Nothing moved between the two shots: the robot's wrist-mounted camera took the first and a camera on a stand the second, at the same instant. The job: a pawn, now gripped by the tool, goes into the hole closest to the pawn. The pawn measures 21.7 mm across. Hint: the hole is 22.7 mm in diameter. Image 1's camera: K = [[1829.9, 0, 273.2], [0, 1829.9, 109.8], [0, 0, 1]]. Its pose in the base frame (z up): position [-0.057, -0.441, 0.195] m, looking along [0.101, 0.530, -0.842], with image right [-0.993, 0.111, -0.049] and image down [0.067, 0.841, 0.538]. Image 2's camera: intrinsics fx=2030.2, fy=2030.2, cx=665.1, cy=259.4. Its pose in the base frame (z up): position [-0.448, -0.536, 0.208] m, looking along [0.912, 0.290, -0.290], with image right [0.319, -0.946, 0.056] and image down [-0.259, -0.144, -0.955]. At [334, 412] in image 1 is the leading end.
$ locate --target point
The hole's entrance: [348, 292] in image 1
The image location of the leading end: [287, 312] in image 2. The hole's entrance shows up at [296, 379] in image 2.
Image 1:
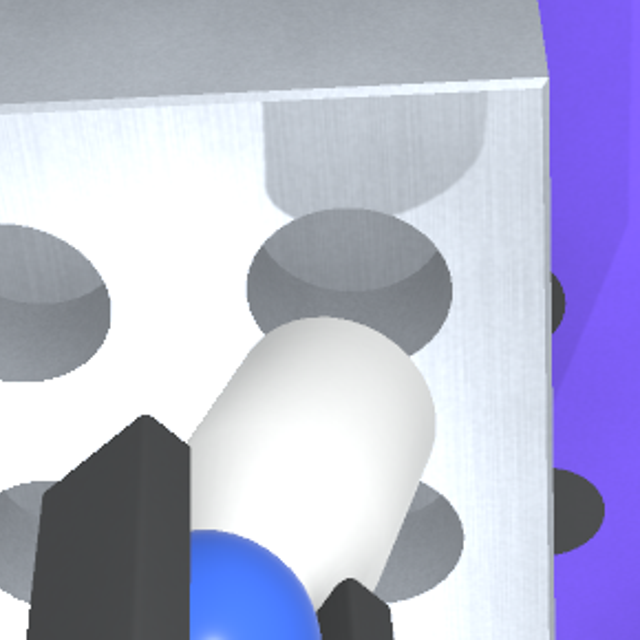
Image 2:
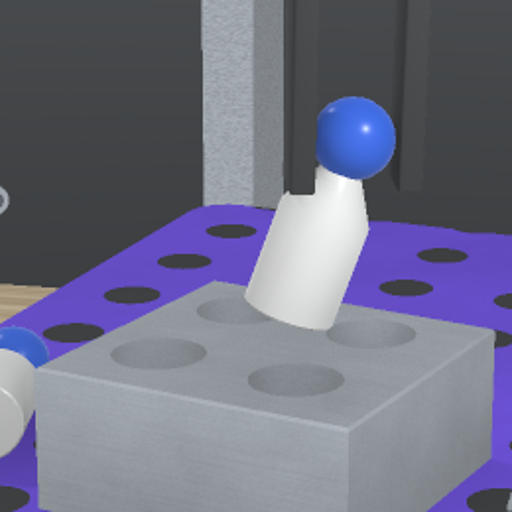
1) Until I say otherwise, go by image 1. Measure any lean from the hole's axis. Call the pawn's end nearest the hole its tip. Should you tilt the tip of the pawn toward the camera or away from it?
toward

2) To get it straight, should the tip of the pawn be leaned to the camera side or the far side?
Lean it 15° to the camera side.
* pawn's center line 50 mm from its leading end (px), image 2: [361, 117]

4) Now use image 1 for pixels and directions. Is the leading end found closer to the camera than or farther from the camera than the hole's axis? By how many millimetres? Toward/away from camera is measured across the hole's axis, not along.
farther, 3.3 mm
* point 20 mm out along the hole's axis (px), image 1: [346, 415]

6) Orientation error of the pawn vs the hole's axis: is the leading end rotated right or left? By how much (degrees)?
right, 13°

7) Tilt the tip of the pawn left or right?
Left
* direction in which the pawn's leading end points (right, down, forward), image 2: [-0.38, 0.91, 0.18]
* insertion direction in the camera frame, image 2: [-0.06, 0.96, 0.29]

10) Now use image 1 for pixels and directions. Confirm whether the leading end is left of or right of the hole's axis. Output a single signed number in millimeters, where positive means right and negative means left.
-1.2
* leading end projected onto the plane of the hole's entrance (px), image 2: [287, 375]
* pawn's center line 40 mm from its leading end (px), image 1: [219, 621]
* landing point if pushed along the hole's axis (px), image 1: [337, 314]
